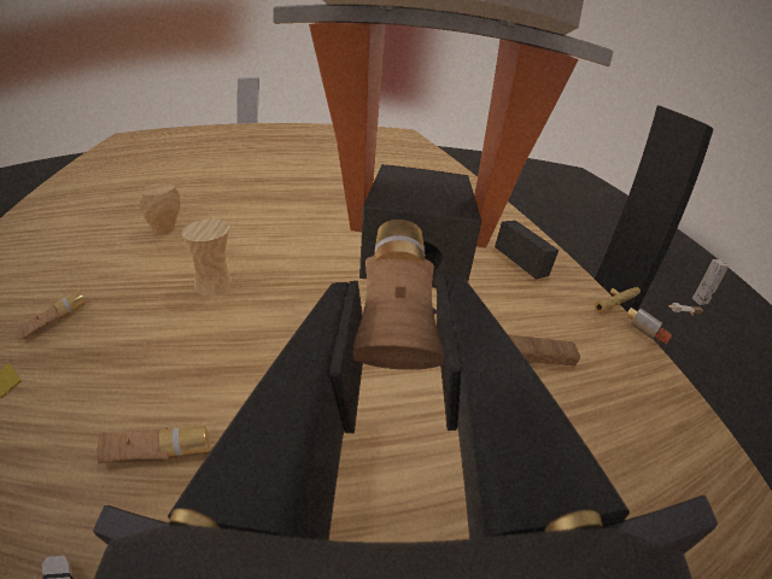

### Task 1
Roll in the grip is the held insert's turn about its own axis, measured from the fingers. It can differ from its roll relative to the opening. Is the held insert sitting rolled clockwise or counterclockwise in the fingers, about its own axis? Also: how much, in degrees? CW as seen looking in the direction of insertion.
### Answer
Clockwise, 8.4°

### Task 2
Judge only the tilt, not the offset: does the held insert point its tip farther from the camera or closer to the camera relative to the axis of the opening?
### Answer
Farther

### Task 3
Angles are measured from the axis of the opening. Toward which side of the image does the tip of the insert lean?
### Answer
Left

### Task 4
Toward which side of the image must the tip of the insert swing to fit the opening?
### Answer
Right

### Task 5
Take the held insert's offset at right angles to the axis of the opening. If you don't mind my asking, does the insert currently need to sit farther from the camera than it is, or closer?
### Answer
farther

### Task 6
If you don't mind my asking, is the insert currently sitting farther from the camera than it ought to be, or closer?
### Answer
closer
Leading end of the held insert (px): [399, 233]
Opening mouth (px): [417, 257]
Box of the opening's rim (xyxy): [393, 240, 442, 273]
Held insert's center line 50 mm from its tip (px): [398, 318]
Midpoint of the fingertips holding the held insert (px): [399, 308]
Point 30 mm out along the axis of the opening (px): [414, 306]
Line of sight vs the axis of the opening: 29.0°
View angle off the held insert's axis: 23.5°
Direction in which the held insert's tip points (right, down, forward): [0.04, -0.53, 0.85]

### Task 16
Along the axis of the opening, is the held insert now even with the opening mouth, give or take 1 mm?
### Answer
Yes
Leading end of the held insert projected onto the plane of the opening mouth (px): [400, 233]
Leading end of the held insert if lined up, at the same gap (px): [417, 258]
